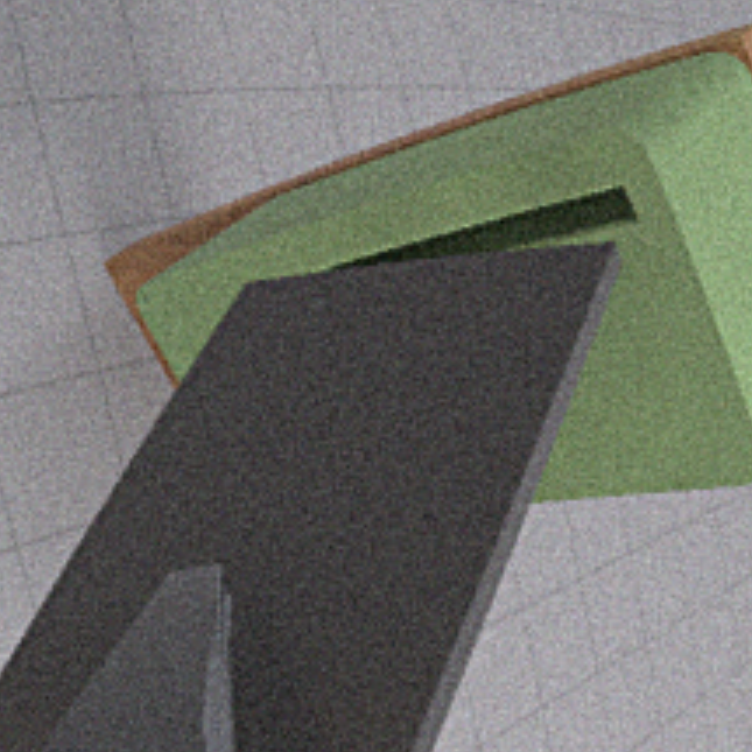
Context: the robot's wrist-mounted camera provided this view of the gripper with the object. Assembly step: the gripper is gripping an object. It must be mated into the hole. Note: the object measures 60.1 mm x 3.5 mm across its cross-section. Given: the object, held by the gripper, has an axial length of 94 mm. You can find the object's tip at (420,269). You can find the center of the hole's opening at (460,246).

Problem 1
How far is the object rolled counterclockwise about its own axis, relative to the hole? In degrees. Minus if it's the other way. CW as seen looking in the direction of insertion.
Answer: -11

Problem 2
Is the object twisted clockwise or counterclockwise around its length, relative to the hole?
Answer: Clockwise

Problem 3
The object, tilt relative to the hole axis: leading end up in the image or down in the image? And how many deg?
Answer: 16° up

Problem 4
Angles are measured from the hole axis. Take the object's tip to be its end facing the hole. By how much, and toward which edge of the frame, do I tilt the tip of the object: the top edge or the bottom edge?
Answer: 16° toward the bottom edge

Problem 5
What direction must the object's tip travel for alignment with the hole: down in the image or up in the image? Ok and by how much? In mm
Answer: 1 mm down

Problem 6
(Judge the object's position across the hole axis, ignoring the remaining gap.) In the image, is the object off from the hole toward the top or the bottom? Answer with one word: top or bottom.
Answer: top

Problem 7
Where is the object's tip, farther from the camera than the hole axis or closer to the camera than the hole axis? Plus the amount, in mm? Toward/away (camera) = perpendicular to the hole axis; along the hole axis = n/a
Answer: 5 mm closer

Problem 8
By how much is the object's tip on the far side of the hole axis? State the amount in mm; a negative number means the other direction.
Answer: -5

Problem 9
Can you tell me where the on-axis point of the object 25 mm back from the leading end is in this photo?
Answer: (357,386)

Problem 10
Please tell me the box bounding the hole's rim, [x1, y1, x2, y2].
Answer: [315, 186, 635, 297]

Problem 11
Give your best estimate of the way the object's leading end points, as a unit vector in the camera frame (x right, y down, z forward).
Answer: [0.38, -0.80, 0.46]

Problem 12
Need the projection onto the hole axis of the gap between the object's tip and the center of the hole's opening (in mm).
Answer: 16

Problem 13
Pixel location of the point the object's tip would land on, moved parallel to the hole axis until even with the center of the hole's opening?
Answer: (475,226)

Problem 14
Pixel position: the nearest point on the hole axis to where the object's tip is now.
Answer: (405,289)
